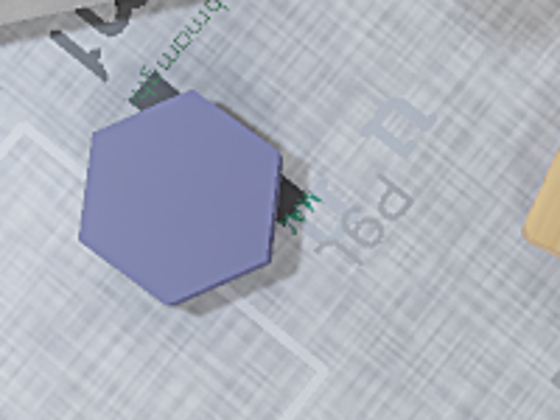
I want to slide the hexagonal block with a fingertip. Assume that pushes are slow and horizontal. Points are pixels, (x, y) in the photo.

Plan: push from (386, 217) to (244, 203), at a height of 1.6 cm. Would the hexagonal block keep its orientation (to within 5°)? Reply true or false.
true
